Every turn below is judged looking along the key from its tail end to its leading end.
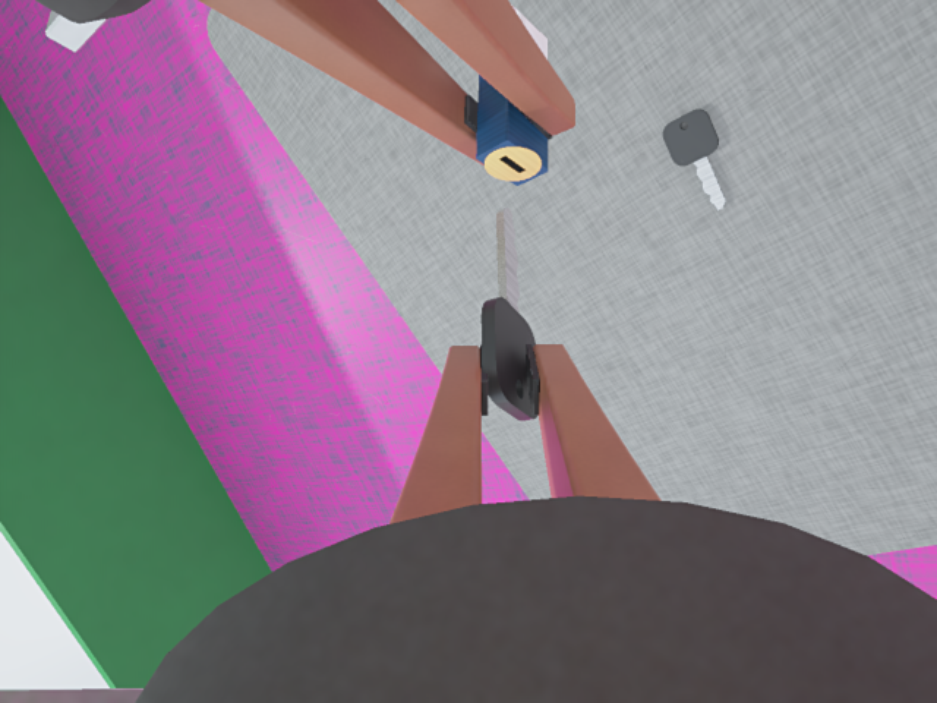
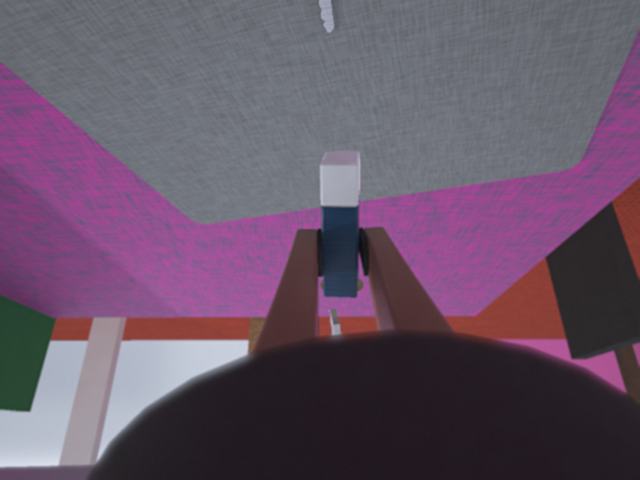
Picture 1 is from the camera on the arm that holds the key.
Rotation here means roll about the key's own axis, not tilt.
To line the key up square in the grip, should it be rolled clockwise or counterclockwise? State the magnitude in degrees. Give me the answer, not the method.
Clockwise, 26°
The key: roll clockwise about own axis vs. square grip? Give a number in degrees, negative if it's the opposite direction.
-26
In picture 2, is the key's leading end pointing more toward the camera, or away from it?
Toward
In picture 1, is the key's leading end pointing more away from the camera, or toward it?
Away
